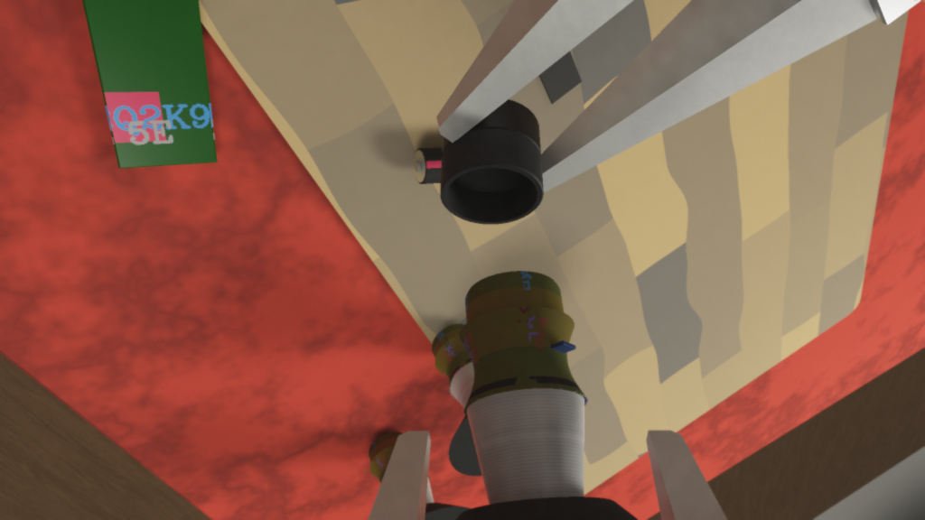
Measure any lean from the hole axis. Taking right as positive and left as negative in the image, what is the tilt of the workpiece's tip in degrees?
-4°
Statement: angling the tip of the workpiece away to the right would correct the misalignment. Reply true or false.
true
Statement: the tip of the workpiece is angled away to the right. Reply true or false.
false
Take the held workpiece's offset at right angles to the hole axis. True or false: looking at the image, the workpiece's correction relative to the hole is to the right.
False
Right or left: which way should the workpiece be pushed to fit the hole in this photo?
It should be pushed to the left.
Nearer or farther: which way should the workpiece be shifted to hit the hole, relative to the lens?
Nearer
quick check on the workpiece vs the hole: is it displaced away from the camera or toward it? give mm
away from the camera, 3 mm
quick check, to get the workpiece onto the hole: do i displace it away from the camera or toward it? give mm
toward the camera, 3 mm
